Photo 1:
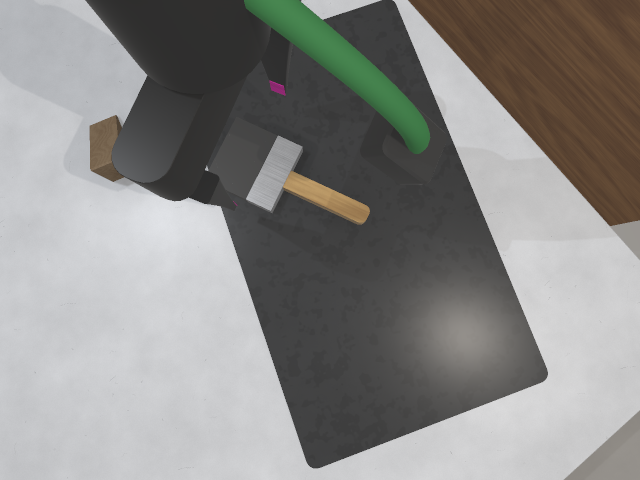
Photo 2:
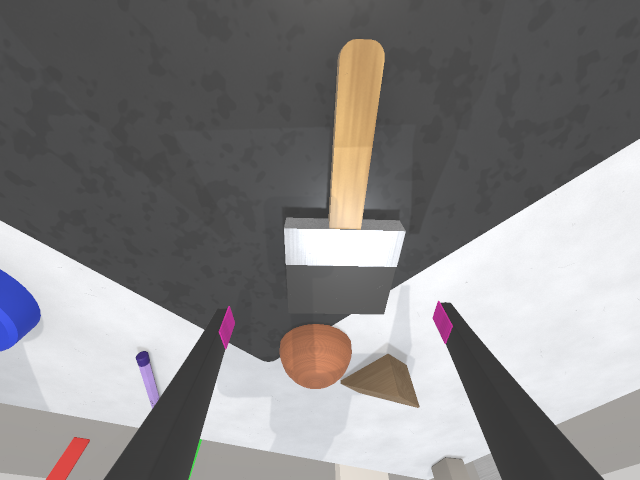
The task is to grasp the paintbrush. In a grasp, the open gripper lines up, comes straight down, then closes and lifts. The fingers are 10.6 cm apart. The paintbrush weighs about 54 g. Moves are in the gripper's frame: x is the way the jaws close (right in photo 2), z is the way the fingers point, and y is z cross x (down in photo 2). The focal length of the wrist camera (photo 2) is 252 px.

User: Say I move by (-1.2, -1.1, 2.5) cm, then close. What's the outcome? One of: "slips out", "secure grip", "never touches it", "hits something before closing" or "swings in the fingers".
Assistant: never touches it
